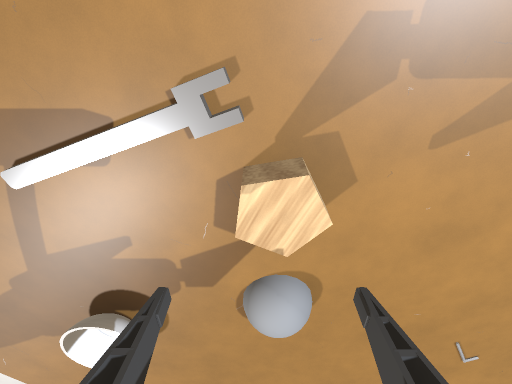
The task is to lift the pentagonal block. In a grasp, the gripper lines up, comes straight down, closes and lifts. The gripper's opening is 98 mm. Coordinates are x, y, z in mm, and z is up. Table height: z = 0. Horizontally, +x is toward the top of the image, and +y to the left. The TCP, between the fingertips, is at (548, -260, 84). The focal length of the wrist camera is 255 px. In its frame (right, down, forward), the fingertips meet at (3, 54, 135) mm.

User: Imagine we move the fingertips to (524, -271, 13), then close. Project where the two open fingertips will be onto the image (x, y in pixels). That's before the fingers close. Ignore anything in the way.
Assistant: (214, 239) and (334, 239)

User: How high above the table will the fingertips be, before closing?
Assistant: 13 mm

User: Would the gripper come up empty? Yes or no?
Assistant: Yes
